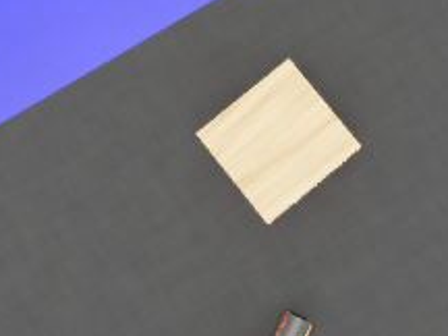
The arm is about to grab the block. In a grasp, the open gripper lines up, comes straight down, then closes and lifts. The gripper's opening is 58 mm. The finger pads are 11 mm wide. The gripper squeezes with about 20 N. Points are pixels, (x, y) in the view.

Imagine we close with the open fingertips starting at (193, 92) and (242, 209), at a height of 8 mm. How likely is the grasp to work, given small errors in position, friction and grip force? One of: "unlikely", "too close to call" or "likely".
unlikely
